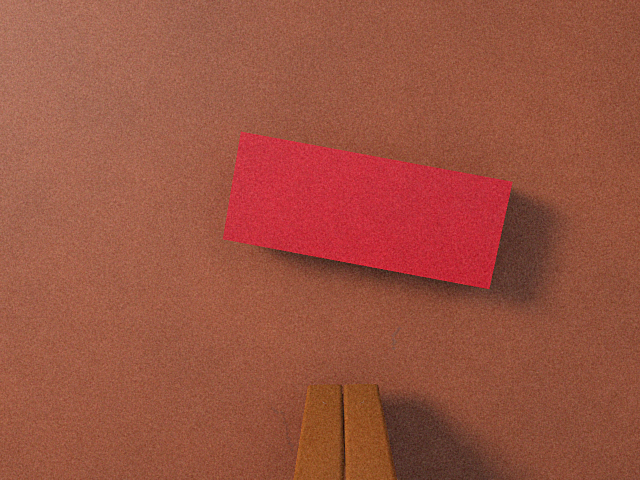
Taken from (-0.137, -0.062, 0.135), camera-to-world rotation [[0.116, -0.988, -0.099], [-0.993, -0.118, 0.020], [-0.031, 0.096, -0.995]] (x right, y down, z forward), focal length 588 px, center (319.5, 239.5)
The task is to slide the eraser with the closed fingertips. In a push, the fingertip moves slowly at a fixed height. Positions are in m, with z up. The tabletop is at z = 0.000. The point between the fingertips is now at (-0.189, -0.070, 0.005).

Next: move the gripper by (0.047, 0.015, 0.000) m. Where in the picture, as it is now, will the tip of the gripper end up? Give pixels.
(300, 199)

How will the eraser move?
It slides, and turns clockwise by about 35° (seen from above).

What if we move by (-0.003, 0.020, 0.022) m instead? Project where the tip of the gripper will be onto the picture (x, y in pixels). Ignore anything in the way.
(241, 459)

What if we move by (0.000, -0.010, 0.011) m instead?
(393, 437)

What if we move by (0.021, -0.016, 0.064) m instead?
(504, 468)

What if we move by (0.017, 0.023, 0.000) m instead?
(251, 326)
